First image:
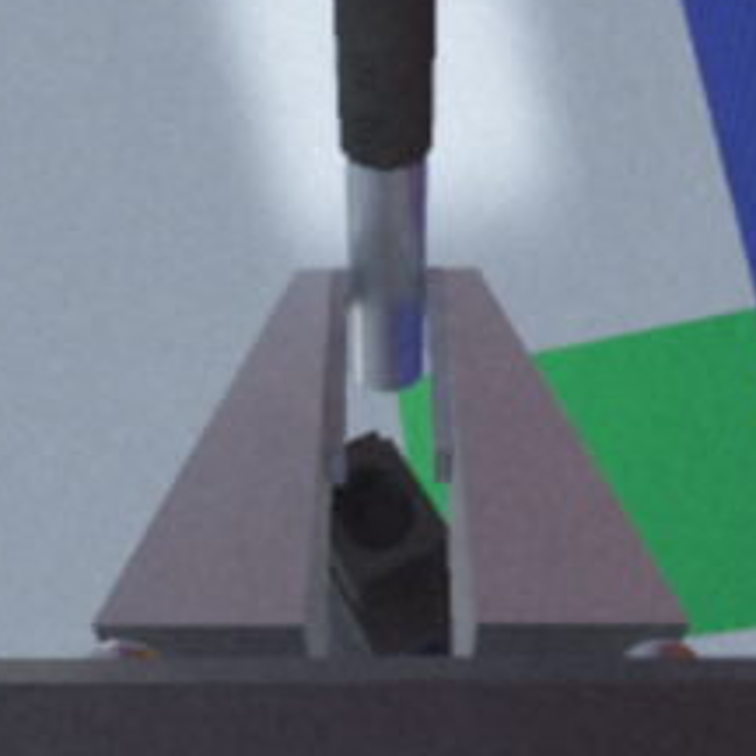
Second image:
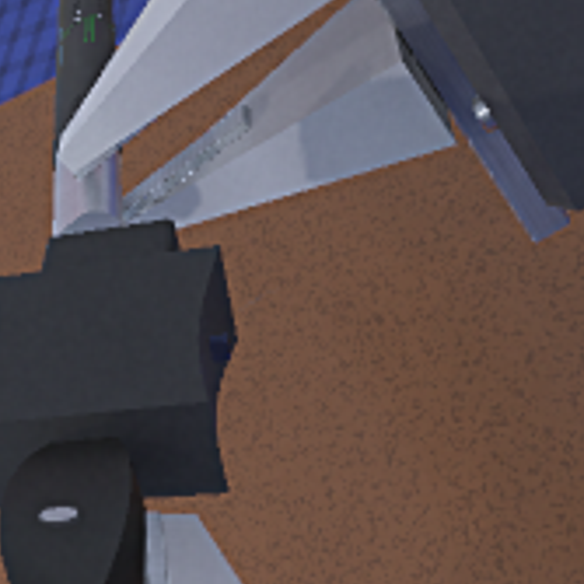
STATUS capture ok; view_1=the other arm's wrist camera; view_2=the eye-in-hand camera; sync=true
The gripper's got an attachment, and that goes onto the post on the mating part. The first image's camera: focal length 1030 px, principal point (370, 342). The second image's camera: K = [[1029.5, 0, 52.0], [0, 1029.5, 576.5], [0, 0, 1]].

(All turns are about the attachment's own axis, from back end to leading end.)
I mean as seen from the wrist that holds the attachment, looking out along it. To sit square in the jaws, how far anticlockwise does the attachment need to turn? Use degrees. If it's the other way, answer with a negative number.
-16

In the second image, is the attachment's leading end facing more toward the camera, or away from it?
away

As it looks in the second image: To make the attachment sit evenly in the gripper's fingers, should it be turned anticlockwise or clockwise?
clockwise

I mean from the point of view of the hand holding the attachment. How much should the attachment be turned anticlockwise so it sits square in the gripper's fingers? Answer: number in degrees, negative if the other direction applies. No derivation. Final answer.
-16
